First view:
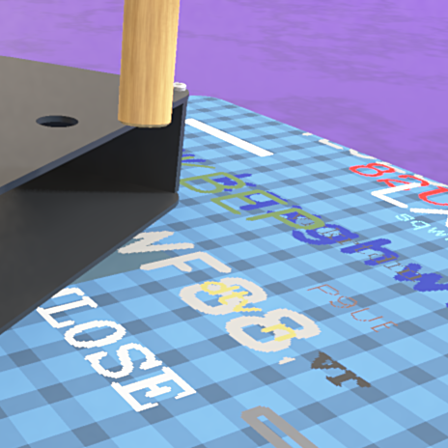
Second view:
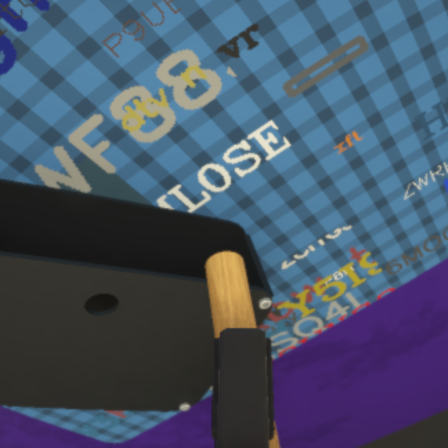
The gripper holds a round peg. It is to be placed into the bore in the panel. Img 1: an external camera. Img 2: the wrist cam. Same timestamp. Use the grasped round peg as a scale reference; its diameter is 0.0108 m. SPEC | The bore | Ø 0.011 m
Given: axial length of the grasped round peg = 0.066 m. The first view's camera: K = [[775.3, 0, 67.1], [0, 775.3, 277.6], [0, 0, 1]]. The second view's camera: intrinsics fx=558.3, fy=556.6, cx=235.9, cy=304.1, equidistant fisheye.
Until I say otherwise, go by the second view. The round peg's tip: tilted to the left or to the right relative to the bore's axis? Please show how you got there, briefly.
Tip at (224, 263)
20 mm back along its center line: (234, 320)
If it were straight, that would be at (243, 319)
The difference has a component of 9.7 px to the left
At about 3.85 px/mm, that's 9.7 / 3.85 = 2.5 mm
Its back end leans asin(2.5 / 20) = 7° that way, so its tip points to the right
Final answer: right
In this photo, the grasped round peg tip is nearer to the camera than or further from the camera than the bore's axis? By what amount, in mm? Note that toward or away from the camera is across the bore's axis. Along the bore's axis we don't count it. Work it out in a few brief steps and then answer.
The second view: tip at (224, 263), bore at (101, 304)
The first view: tip at (143, 123), bore at (57, 121)
Let g be the gap along the axis, d the offset away from the second view's camera, and s the offset to the right in the second view
s ≈ 38.3 mm
In the second view it looks -6.6 mm out along the axis: 0.78 g + 0.62 d - 0.09 s = -6.6
In the first view it looks 17.7 mm across the axis (right is positive): -1.0 d - 0.04 s = 17.7
Solving: g = 11.2 mm, d = -19.2 mm
Final answer: nearer, 19.2 mm
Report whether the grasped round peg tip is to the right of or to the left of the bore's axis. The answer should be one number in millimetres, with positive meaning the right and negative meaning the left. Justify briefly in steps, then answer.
Tip at (224, 263), bore at (101, 304)
Gap along the axis ≈ 11.4 mm
Pushed straight in, it lands at (214, 235)
Its miss has a component of 126.2 px to the right
Scale that way ≈ 3.3 px/mm
Offset = 126.2 / 3.3 = 38.2 mm
Final answer: 38.2
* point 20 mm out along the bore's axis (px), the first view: (58, 40)
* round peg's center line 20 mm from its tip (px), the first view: (150, 20)
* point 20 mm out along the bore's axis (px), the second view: (109, 356)
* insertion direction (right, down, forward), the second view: [-0.26, -0.77, 0.58]
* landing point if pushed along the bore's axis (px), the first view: (140, 175)
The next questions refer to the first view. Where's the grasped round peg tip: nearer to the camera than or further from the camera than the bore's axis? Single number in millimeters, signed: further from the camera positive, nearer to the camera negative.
-38.1
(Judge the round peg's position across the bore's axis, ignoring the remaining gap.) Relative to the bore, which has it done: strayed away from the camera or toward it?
toward
